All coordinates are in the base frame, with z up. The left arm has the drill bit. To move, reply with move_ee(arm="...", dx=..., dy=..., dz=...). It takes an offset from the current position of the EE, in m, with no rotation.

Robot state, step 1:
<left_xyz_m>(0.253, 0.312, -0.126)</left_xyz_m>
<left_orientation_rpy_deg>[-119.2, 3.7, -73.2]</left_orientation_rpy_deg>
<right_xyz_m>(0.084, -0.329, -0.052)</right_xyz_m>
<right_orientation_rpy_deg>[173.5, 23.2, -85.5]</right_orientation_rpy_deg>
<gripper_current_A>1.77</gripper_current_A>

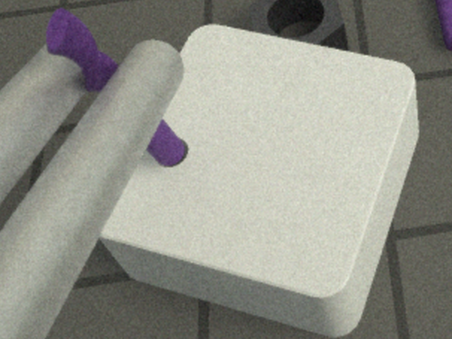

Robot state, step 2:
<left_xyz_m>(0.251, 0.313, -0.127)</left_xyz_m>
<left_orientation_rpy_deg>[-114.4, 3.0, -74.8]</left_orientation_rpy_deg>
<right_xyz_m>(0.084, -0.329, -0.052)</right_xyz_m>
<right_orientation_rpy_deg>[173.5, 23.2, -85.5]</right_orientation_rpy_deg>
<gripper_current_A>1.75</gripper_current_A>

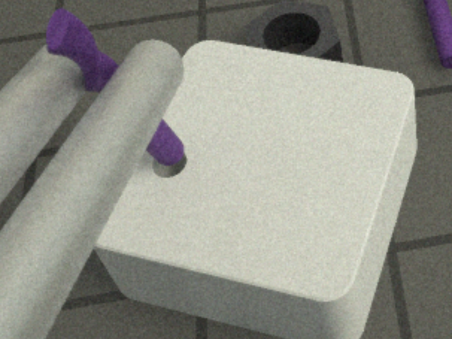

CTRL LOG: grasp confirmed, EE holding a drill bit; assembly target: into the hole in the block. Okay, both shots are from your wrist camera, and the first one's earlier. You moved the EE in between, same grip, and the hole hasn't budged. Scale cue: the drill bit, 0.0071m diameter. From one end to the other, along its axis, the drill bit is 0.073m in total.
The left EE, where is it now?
(0.251, 0.313, -0.127)
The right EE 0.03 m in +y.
move_ee(arm="right", dx=0.000, dy=0.030, dz=0.000)
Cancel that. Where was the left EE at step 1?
(0.253, 0.312, -0.126)
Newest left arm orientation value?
[-114.4, 3.0, -74.8]
